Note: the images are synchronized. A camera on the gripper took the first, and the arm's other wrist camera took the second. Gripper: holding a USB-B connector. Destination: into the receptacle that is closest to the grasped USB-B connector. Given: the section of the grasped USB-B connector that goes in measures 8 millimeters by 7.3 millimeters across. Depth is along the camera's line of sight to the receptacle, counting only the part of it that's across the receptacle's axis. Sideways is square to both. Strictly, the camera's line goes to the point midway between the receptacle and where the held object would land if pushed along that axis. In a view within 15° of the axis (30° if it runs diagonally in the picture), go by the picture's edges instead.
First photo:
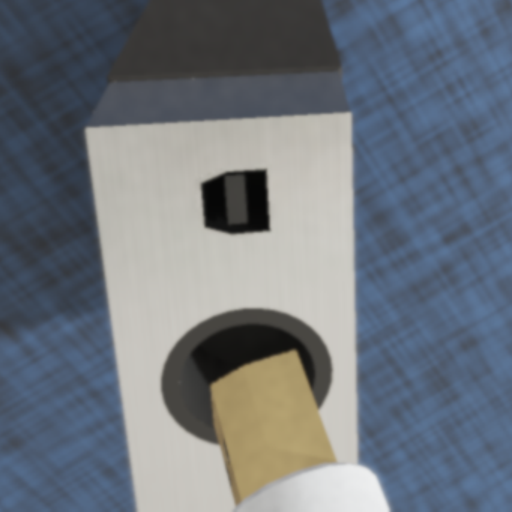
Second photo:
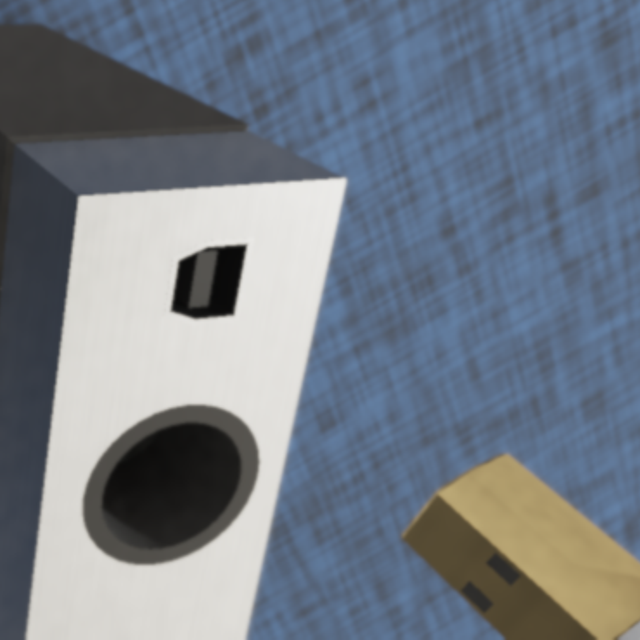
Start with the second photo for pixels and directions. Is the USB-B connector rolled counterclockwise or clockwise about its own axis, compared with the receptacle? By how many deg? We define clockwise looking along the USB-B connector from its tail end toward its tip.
0 degrees
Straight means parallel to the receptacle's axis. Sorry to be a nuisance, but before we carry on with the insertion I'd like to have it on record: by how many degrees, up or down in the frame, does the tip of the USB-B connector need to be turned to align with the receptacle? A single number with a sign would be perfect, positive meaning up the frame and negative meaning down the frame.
-4°
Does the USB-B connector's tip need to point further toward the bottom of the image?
Yes
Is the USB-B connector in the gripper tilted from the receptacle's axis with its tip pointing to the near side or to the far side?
near side
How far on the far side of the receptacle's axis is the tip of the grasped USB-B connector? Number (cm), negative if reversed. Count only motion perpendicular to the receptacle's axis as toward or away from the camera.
0.4
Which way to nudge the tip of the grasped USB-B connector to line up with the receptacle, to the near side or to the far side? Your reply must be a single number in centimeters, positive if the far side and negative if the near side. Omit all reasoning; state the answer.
-0.4
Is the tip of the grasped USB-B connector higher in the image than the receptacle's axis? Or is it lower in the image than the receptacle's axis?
lower
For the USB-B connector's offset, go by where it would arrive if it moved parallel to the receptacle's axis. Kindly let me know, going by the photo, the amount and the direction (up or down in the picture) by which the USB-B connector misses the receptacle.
Down, 2 mm
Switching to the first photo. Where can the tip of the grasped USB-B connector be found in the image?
(254, 389)
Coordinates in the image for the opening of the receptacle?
(235, 202)
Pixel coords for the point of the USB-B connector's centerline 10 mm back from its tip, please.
(287, 495)
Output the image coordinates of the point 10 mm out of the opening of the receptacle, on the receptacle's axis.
(233, 246)
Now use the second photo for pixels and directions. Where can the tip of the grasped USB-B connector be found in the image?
(447, 498)
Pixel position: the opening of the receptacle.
(207, 282)
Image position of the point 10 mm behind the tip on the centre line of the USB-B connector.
(583, 621)
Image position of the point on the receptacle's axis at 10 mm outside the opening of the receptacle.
(272, 333)
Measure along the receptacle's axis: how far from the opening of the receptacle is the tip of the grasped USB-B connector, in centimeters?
2.8 cm
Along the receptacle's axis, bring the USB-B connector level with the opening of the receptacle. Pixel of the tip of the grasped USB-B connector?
(220, 312)
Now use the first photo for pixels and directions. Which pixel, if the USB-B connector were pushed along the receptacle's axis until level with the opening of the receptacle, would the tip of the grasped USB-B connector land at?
(256, 228)
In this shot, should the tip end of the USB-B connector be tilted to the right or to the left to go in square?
It should be tilted to the right.
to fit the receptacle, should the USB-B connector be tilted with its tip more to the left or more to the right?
right
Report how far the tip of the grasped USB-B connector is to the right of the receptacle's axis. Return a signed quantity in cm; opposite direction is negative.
0.2
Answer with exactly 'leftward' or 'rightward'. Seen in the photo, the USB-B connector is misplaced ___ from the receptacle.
rightward
